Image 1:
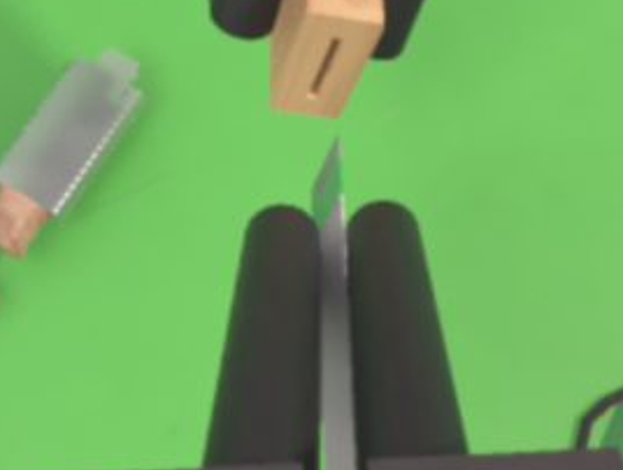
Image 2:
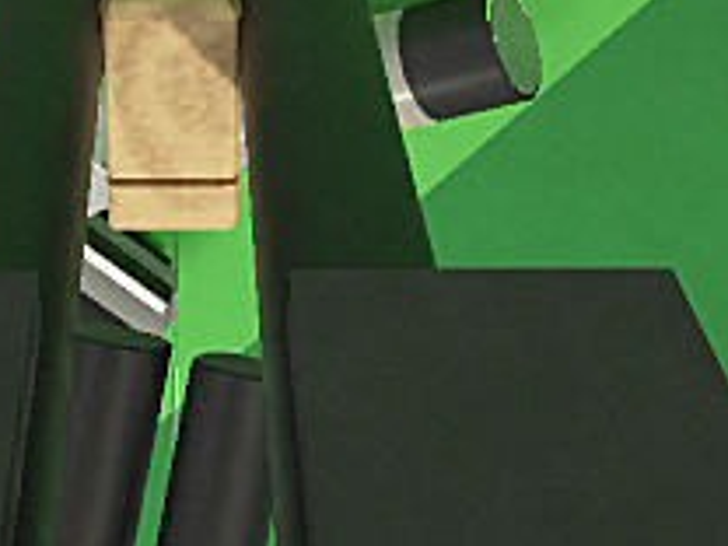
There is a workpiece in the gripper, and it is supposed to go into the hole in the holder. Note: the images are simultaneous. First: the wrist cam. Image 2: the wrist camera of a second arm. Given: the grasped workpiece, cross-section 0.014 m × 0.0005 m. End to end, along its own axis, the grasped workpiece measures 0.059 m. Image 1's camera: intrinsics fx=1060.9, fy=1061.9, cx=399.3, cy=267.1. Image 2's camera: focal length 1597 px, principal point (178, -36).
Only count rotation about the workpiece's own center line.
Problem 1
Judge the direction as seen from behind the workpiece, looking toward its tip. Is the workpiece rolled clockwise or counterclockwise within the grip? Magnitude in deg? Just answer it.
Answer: 18° clockwise
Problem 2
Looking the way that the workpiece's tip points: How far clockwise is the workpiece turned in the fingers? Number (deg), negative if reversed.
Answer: 18
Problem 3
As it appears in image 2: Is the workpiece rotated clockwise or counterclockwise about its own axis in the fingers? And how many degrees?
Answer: 18° counterclockwise
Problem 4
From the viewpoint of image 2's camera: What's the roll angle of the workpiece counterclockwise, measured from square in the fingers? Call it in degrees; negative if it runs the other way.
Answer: 18
